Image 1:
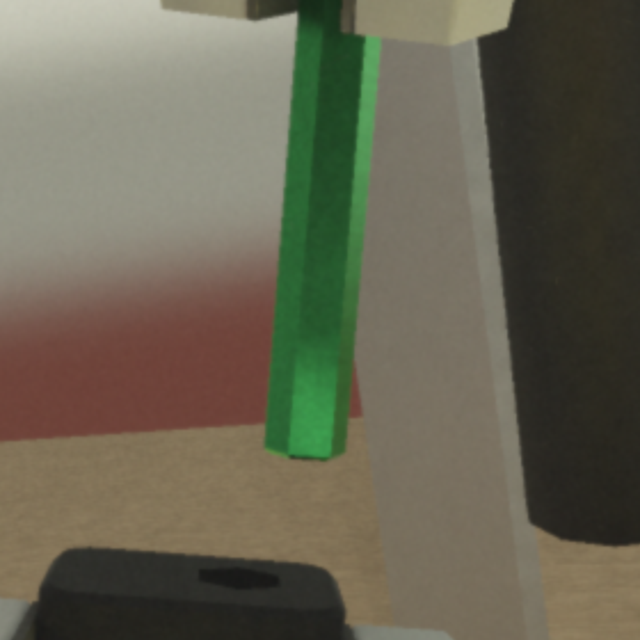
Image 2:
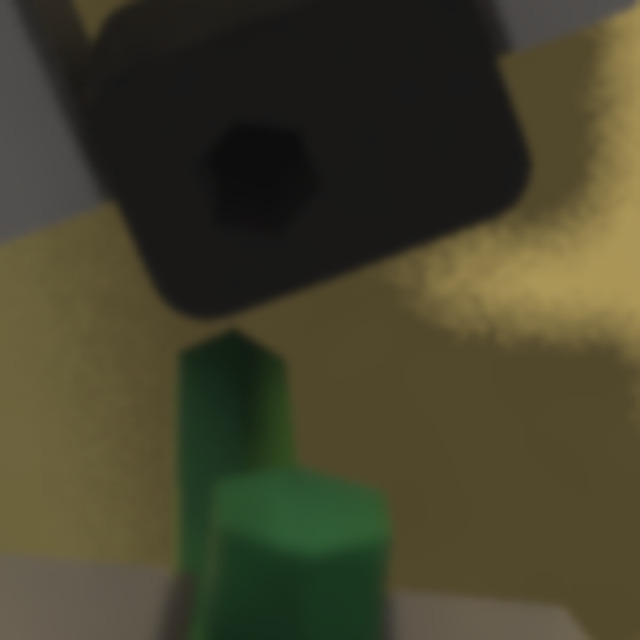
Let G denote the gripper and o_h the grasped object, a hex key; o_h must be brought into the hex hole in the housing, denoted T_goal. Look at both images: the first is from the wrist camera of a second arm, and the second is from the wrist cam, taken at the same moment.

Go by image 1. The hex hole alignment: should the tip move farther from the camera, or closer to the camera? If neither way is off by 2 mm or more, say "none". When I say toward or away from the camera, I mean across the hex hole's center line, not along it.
Closer
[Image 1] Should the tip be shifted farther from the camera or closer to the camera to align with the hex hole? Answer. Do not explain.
Closer
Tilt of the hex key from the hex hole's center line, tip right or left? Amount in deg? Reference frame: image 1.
1 deg right
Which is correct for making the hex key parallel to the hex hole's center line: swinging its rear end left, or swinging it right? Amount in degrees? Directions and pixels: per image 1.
1 deg right
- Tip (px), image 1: (304, 455)
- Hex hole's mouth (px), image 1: (239, 578)
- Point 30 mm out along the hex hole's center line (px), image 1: (268, 244)
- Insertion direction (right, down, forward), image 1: [-0.09, 0.99, 0.12]
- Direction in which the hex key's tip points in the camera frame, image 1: [-0.08, 0.99, 0.13]
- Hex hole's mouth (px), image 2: (257, 178)
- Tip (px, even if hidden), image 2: (228, 381)
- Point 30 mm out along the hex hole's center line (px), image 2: (271, 369)
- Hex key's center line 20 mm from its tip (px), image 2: (237, 527)
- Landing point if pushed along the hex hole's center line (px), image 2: (226, 315)
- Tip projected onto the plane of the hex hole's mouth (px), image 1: (294, 561)
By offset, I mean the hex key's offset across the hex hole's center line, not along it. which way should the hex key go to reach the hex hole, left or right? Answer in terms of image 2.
right
